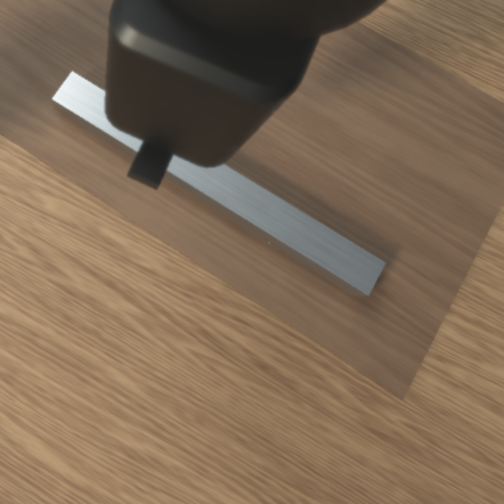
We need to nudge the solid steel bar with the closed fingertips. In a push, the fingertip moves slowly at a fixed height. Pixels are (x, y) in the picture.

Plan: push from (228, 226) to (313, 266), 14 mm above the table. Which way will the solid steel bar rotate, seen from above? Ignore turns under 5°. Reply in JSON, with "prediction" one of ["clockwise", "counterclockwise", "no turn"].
{"prediction": "no turn"}
